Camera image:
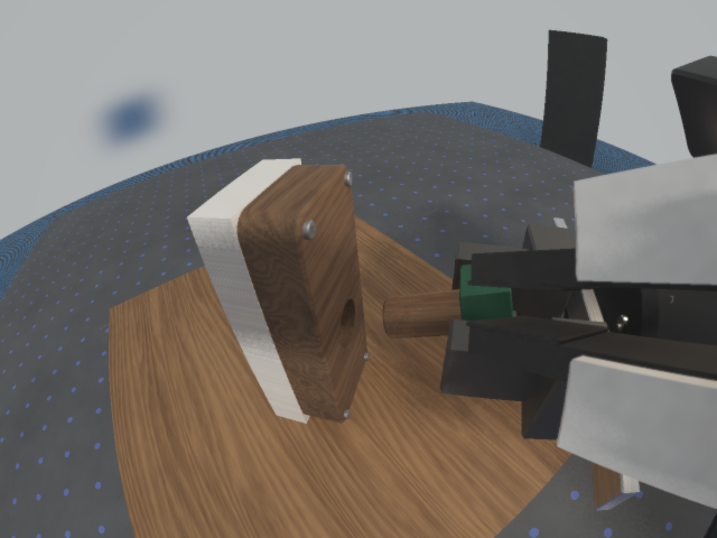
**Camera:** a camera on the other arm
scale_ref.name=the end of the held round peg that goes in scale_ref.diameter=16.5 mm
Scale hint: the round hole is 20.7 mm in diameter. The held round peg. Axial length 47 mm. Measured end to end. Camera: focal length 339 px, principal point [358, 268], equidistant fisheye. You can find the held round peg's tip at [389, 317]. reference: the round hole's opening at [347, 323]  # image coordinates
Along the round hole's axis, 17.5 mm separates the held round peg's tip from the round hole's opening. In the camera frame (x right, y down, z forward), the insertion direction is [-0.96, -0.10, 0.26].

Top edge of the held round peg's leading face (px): [388, 298]
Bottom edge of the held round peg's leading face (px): [390, 336]
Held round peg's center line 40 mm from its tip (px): [493, 308]
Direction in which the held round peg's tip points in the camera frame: [-0.91, 0.12, 0.41]
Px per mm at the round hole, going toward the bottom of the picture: 2.4
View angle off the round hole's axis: 74.2°
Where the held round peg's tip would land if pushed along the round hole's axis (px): [346, 311]
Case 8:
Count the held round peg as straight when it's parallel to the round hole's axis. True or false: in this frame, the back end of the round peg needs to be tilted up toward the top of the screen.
False
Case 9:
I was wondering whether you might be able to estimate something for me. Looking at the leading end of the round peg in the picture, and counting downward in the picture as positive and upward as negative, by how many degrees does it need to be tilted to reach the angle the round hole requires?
-10.6°
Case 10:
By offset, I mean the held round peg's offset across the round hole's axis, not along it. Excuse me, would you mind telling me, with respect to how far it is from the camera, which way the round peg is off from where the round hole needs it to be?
Too near the camera
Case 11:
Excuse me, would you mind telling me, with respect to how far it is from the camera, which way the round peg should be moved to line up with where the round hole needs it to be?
Farther from the camera
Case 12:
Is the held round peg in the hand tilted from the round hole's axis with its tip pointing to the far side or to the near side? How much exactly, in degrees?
Far side, 11.2°
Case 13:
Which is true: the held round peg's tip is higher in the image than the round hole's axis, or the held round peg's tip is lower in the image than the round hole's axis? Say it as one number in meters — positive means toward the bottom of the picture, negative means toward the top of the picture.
-0.0047
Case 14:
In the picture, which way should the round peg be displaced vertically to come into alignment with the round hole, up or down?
Down
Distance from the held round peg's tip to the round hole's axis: 0.0063 m
